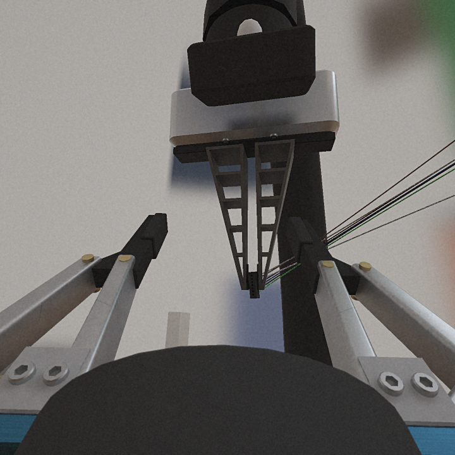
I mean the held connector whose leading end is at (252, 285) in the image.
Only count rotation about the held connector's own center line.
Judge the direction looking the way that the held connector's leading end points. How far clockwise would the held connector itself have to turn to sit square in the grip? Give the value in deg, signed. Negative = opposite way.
-4
